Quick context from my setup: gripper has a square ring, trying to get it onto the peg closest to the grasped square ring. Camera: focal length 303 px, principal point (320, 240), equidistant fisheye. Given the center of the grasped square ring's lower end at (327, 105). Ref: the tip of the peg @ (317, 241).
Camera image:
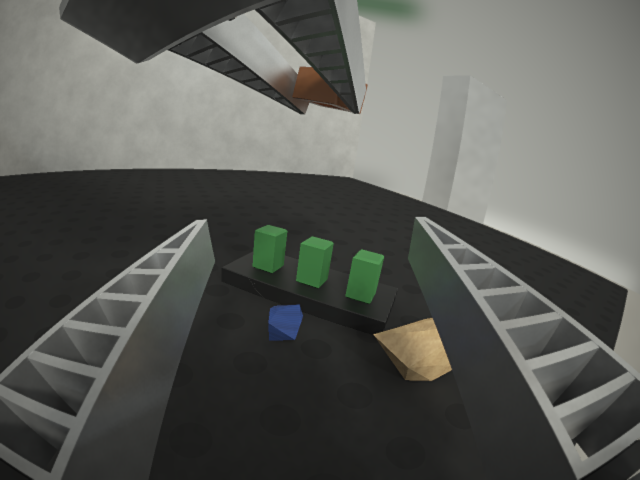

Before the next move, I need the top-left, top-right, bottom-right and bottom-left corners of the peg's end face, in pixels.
(303, 241), (312, 236), (331, 241), (323, 247)
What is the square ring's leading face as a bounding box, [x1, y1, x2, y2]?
[290, 97, 361, 114]
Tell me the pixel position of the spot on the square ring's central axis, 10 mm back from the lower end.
(330, 89)
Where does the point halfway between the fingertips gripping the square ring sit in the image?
(331, 102)
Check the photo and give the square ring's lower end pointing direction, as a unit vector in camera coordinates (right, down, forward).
[-0.23, 0.91, 0.35]
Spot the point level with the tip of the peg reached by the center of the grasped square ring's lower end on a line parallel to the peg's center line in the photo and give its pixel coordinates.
(308, 238)
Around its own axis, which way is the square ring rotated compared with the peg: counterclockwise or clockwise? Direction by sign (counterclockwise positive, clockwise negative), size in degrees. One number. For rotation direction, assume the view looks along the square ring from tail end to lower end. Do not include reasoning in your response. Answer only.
-12.0
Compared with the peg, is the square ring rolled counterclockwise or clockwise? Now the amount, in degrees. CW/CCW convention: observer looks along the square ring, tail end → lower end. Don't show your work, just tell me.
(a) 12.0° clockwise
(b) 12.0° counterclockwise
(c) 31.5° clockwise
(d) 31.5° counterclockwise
a
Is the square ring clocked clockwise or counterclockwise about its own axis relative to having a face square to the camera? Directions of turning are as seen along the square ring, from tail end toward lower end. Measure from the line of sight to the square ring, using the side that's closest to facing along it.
clockwise
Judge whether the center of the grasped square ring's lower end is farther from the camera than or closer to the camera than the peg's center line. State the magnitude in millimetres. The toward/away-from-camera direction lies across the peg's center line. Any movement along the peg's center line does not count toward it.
2.6 mm farther
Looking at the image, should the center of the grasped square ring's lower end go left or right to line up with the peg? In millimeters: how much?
6.2 mm right
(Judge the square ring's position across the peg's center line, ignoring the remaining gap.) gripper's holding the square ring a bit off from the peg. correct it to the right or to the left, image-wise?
to the right
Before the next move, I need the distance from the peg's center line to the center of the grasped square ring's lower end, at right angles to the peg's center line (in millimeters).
6.7
